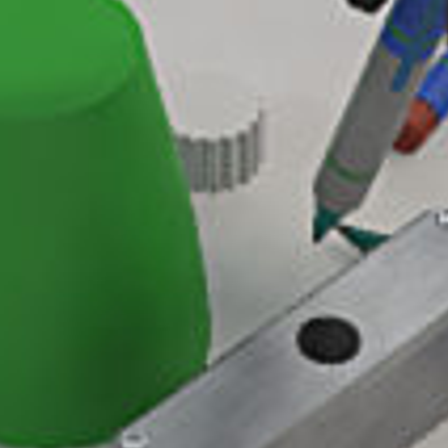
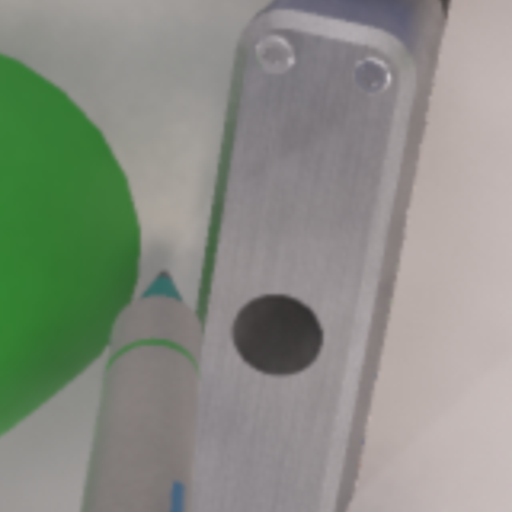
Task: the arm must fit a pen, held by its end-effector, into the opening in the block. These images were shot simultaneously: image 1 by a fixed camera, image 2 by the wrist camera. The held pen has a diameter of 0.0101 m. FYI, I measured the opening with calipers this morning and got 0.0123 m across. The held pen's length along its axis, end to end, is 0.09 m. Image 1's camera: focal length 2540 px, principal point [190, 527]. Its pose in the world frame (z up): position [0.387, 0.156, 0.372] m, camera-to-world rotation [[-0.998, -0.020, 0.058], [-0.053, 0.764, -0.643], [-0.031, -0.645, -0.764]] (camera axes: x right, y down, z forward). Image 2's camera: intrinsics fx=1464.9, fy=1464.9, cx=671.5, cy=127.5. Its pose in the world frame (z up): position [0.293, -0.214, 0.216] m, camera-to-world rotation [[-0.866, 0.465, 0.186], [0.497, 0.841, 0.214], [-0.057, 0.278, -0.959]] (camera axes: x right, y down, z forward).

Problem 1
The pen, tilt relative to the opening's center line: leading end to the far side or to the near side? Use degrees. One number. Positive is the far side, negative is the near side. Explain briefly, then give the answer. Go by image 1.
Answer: Leading end at [315, 241]
50 mm back along its center line: [388, 83]
If it were straight, that would be at [336, 43]
The difference has a component of 28.5 px to the near side
At about 4.04 px/mm, that's 28.5 / 4.04 = 7.1 mm
Its rear end leans asin(7.1 / 50) = 8° that way, so its leading end points to the far side
Answer: 8
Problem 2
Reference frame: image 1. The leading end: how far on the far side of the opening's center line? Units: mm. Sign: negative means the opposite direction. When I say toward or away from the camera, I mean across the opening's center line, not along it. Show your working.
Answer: Image 1: leading end at [315, 241], opening at [328, 340]
Image 2: leading end at [164, 273], opening at [277, 335]
Let g be the gap along the axis, d the offset away from image 1's camera, and s the offset to the right in image 1
s ≈ -4.5 mm
In image 1 it looks 18.0 mm out along the axis: 0.66 g + 0.76 d + 0.01 s = 18.0
In image 2 it looks -1.1 mm out along the axis: 0.47 g - 0.5 d - 0.72 s = -1.1
Solving: g = 8.3 mm, d = 16.5 mm
Answer: 16.5
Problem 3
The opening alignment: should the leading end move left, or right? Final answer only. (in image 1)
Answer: Right
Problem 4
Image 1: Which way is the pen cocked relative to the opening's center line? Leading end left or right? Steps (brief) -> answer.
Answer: Leading end at [315, 241]
50 mm back along its center line: [388, 83]
If it were straight, that would be at [336, 43]
The difference has a component of 56.4 px right
At about 5.9 px/mm, that's 56.4 / 5.9 = 9.6 mm
Its rear end leans asin(9.6 / 50) = 11° that way, so its leading end points left
Answer: Left
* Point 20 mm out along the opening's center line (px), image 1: [337, 267]
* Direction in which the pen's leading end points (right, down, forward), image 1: [-0.21, 0.44, 0.87]
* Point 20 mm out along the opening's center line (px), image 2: [241, 405]
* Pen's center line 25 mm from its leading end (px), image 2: [153, 366]
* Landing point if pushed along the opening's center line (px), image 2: [183, 248]
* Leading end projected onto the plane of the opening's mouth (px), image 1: [311, 271]
